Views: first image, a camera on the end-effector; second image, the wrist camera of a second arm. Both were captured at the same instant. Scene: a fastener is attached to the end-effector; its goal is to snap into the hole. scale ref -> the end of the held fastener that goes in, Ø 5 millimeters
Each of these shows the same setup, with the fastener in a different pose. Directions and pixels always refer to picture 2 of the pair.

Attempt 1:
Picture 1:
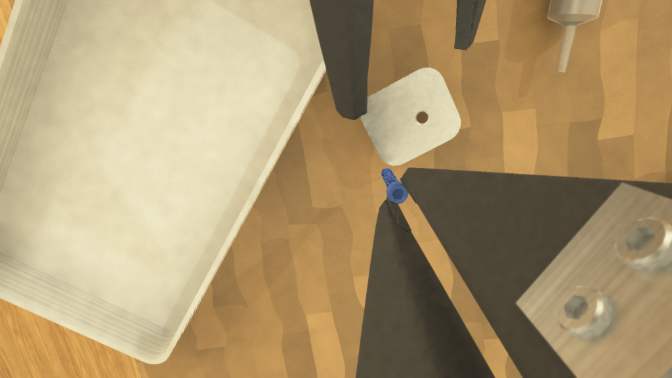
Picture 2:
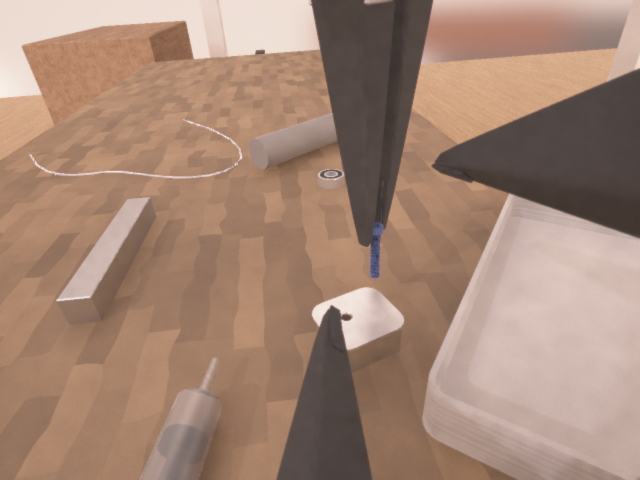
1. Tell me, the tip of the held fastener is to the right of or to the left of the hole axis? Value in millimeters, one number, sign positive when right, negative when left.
+14
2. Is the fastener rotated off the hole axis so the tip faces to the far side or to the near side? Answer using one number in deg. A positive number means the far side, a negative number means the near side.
-1
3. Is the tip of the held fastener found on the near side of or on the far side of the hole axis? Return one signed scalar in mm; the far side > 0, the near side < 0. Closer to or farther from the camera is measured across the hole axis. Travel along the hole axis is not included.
+24
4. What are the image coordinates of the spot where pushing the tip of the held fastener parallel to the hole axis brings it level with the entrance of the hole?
[374, 284]

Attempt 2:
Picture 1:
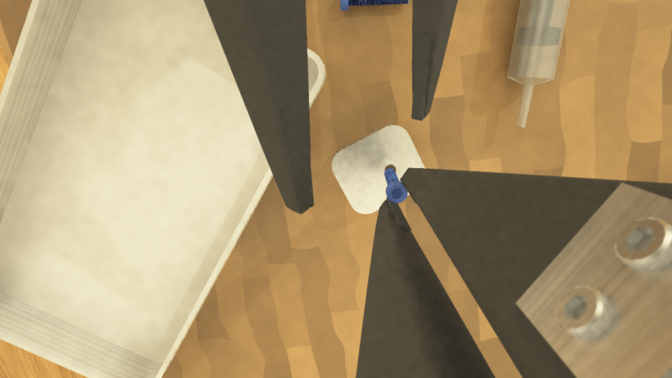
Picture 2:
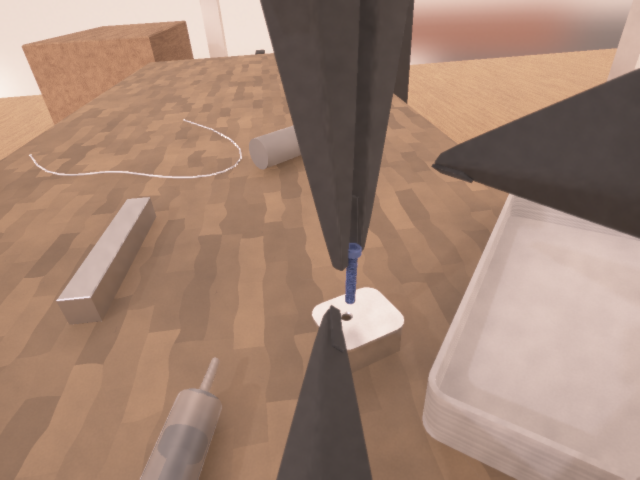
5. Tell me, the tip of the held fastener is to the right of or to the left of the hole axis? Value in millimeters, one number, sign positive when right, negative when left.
+2
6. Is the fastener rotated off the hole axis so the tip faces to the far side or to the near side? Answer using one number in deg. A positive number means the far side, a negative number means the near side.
-1
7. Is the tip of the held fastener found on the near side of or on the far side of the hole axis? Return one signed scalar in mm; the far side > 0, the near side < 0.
-1
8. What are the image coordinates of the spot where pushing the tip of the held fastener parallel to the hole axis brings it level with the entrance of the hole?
[350, 317]

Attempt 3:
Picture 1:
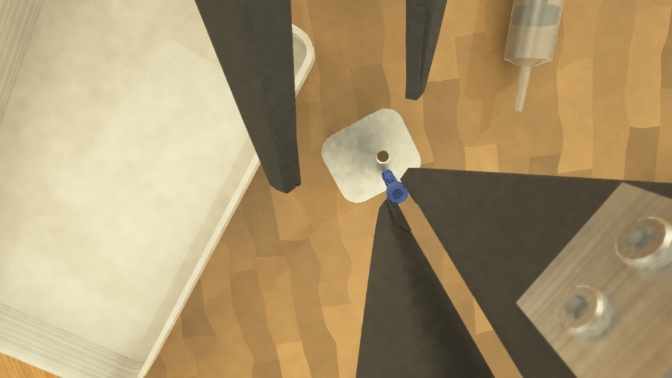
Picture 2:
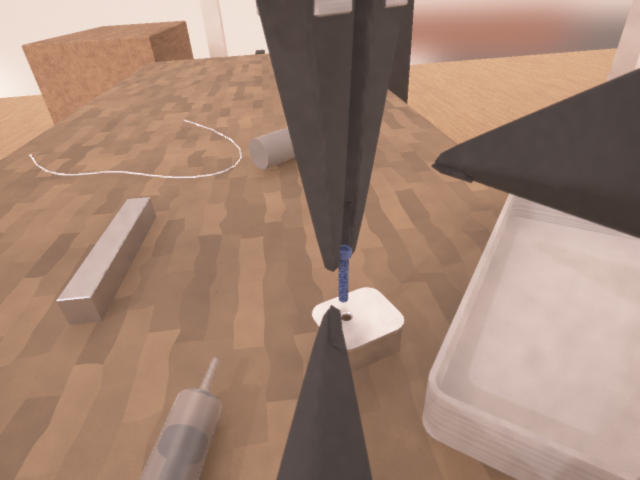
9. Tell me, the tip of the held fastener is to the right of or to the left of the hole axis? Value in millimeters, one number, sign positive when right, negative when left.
-1
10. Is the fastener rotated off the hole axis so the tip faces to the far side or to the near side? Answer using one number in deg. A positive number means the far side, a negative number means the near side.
0
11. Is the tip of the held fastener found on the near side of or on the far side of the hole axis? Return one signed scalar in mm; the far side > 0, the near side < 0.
+7
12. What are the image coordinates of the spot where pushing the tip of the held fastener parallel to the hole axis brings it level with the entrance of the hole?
[343, 306]

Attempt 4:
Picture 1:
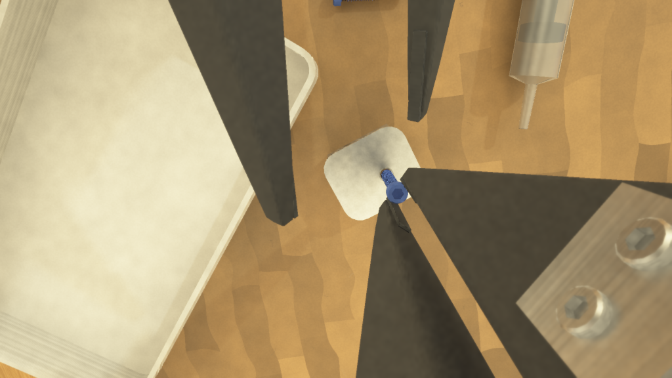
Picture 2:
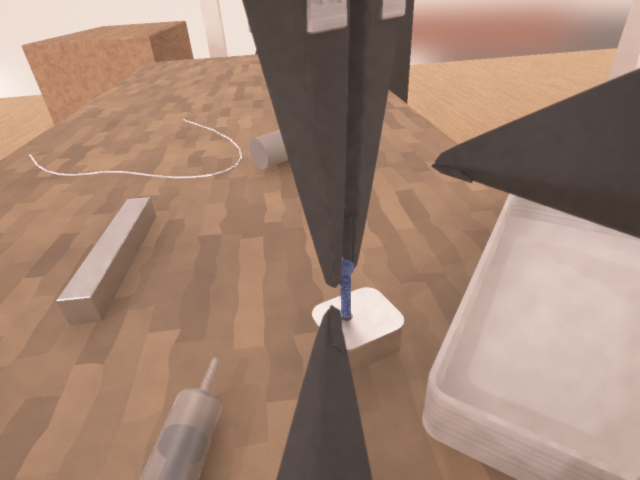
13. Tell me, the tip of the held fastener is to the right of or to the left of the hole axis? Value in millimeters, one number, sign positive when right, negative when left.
0
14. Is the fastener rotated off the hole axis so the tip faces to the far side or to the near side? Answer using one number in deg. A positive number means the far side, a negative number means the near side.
0
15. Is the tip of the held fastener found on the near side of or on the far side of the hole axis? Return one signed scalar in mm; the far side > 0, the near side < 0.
0
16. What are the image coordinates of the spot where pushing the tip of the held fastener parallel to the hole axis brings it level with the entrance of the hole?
[346, 316]

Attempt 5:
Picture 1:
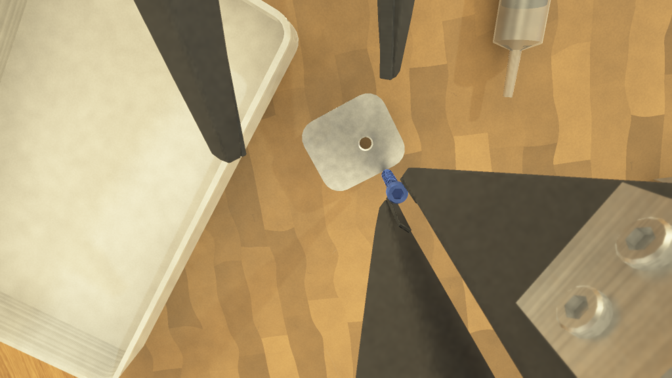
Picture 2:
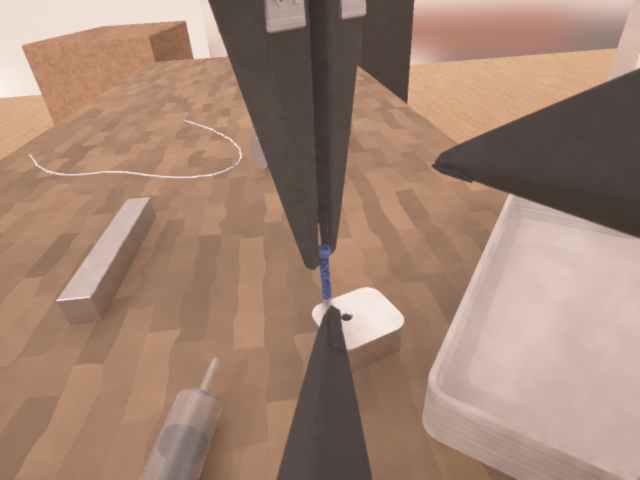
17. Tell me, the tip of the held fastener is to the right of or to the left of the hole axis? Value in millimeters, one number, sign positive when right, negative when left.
-9
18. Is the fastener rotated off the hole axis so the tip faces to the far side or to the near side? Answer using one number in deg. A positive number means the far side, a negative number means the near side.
-1
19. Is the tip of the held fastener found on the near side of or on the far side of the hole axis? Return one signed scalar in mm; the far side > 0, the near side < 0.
+14
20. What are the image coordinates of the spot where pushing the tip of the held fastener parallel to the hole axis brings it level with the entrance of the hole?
[327, 298]

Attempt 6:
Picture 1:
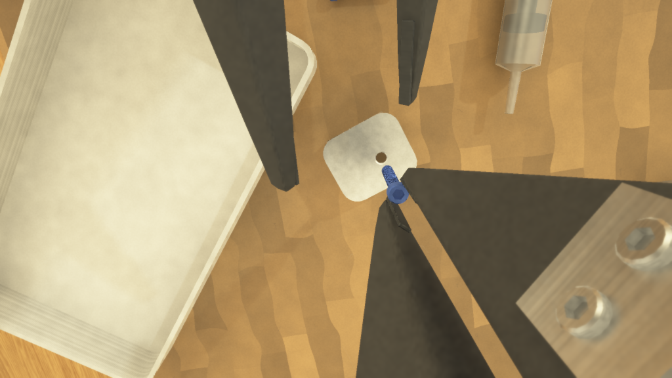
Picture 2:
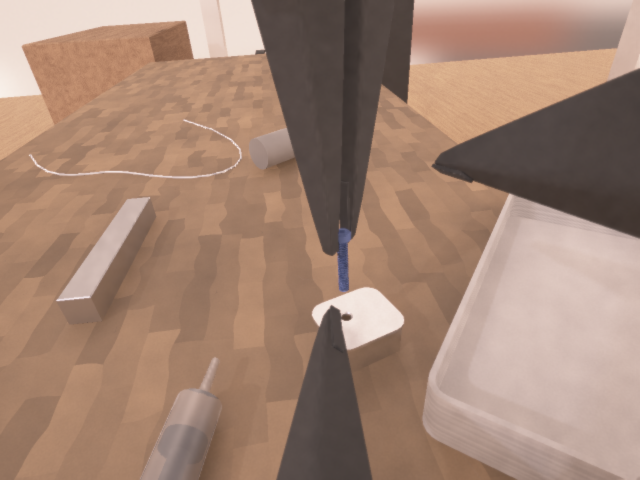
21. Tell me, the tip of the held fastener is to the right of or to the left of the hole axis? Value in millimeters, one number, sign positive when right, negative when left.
-1
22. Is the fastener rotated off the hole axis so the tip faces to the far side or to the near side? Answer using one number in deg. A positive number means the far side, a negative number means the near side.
-4
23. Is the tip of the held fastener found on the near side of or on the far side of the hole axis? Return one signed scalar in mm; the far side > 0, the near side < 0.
+3
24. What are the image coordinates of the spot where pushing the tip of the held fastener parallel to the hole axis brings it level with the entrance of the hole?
[344, 312]
